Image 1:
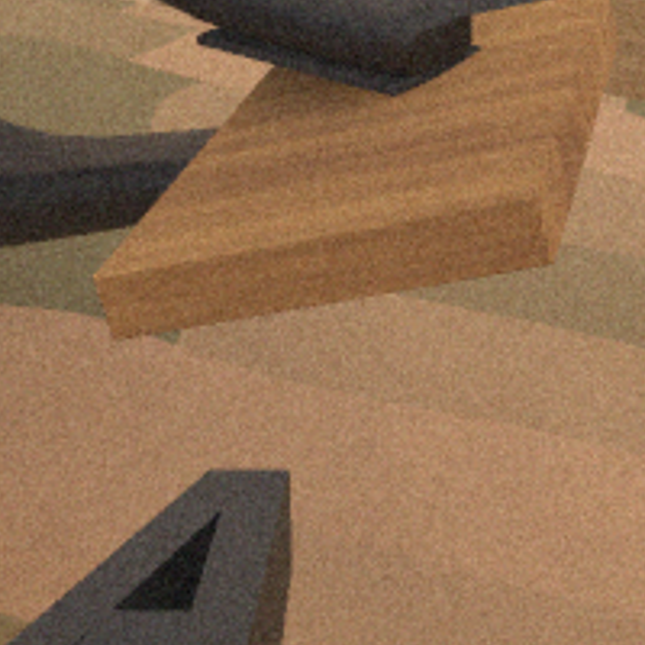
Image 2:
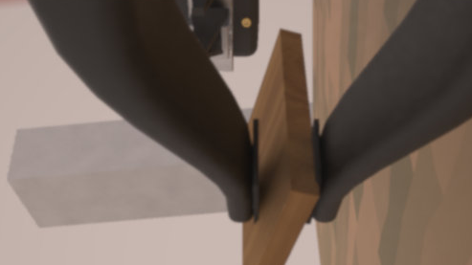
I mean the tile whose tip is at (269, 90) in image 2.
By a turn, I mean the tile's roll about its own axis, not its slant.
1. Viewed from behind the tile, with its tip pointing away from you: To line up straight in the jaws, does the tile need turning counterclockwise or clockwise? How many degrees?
Counterclockwise, 16°

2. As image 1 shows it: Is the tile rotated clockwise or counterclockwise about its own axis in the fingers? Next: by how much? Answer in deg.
Counterclockwise, 16°

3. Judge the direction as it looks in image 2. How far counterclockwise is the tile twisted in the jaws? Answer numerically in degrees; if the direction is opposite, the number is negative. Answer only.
-16

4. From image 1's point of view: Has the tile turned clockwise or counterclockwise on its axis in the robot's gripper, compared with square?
Counterclockwise

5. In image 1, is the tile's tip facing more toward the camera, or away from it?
Toward
